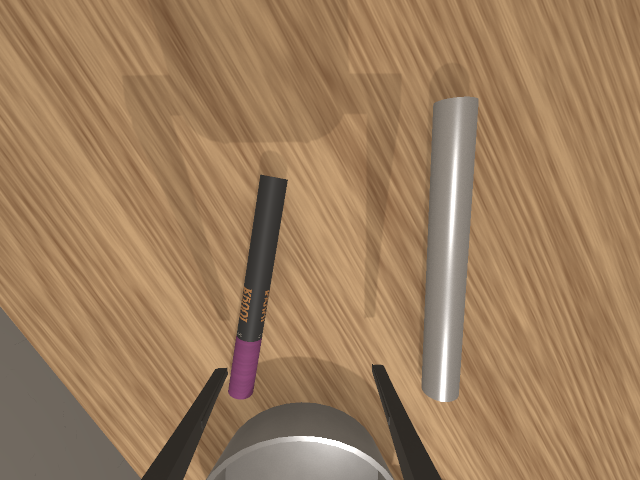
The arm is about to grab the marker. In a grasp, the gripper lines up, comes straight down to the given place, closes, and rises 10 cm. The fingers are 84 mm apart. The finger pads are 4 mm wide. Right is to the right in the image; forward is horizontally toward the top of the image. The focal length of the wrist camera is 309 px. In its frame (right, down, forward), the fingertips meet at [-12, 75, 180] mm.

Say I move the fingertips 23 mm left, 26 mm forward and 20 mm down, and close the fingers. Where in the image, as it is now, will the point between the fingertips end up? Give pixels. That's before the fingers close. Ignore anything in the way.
[264, 313]

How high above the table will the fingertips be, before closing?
7 mm

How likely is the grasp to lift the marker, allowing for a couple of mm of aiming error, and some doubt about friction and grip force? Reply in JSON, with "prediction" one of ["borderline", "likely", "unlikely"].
{"prediction": "likely"}

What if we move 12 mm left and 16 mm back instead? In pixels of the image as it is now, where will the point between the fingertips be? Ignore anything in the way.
[280, 394]

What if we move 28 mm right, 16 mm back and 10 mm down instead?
[345, 382]

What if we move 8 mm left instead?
[286, 369]

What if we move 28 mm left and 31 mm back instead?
[253, 417]
